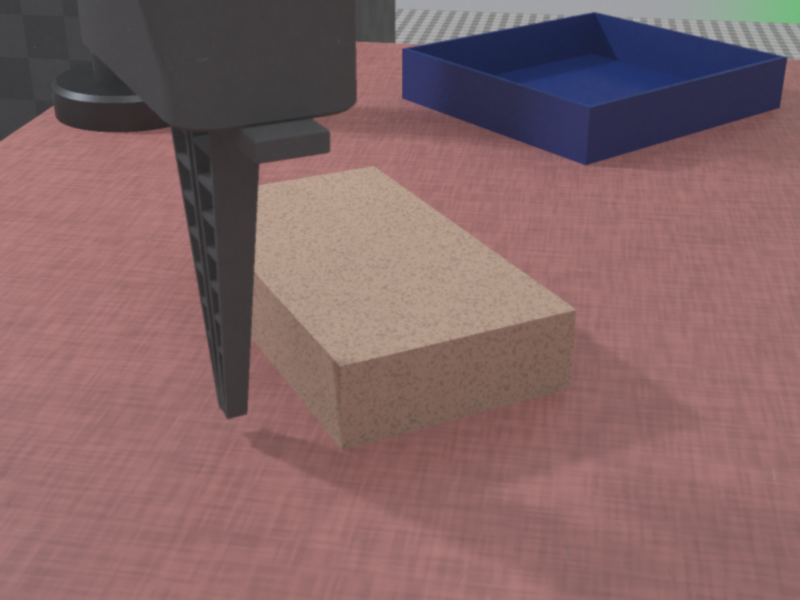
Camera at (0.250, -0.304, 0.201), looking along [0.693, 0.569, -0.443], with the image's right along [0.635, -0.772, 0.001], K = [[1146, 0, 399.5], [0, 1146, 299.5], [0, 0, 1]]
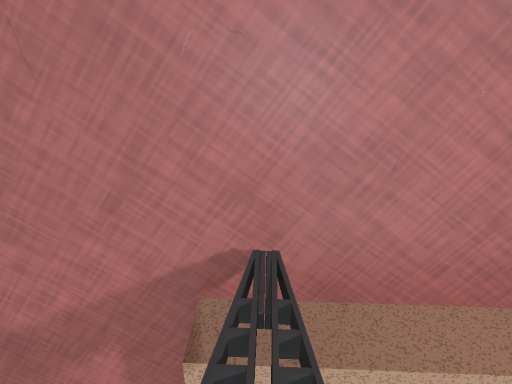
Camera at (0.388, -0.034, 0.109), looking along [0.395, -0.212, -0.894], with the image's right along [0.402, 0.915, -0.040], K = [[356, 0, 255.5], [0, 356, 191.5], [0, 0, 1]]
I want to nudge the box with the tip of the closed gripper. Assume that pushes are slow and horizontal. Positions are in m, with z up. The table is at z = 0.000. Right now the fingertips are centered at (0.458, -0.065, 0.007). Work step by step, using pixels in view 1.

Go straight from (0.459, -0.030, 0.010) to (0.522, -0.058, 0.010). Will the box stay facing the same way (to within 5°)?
Center of mass: (360, 284)
Path: (162, 366) to (349, 324)
Looking along the push, its line passes 0.019 m right of the center of mass.
Pushing on the right turns it counterclockwise.
Answer: No
